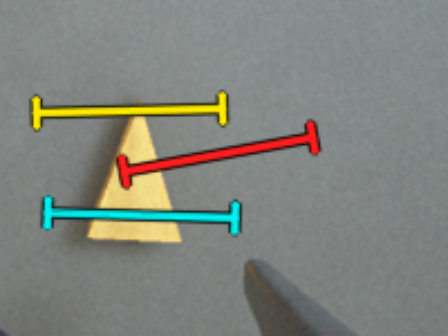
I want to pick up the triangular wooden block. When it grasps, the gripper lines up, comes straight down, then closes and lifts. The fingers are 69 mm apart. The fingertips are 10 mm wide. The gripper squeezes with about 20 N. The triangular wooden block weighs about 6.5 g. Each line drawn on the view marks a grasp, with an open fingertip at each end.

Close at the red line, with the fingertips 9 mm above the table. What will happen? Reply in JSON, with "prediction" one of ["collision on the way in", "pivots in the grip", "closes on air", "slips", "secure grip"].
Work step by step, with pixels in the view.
Open fingertips: (124, 171) and (312, 137)
Way in: a finger hits the triangular wooden block at (125, 185).
Answer: {"prediction": "collision on the way in"}
